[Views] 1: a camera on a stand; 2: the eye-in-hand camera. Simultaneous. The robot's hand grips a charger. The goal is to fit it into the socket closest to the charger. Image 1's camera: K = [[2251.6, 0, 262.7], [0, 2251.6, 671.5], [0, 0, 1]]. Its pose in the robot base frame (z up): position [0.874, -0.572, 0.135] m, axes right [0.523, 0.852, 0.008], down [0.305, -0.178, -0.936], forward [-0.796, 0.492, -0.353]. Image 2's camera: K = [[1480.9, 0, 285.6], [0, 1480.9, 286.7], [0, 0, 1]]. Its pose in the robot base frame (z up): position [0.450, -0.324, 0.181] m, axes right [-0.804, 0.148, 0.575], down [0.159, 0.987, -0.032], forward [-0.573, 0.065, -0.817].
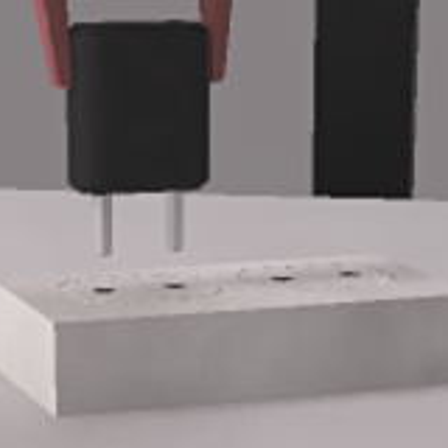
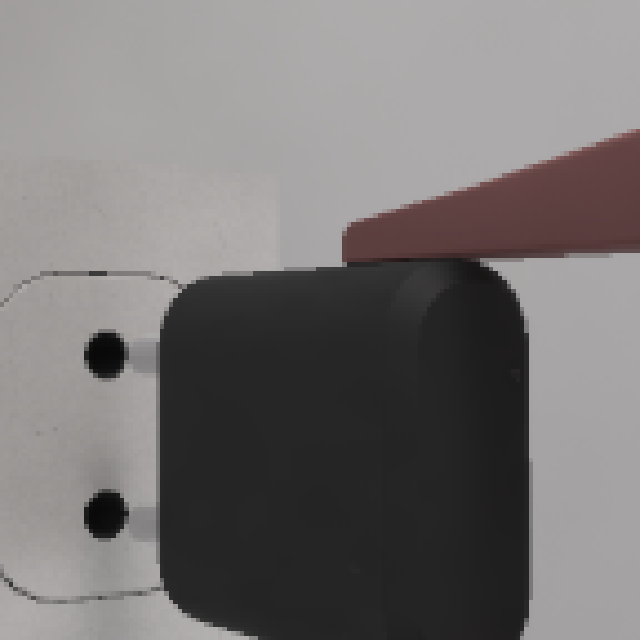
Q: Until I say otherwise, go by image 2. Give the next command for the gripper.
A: It's lined up and straight, so slide it straight in.
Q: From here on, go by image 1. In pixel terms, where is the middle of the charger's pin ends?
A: (139, 252)
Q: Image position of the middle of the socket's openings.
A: (139, 288)
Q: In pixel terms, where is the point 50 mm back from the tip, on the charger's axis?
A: (137, 49)
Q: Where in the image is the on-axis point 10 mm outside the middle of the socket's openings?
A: (139, 248)
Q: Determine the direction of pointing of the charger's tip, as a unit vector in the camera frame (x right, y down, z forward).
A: [-0.01, 0.93, 0.36]
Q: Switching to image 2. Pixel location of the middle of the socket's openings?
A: (106, 434)
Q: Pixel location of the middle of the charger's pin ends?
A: (142, 438)
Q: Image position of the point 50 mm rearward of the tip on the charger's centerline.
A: (426, 469)
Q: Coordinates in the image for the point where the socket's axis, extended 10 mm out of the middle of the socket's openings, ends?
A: (148, 439)
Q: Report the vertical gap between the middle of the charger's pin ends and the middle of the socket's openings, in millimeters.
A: 9.1 mm
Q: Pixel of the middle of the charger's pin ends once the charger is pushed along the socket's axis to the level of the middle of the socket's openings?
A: (104, 434)
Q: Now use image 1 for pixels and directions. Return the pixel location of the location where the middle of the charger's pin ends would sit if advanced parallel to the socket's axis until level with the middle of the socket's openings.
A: (140, 288)
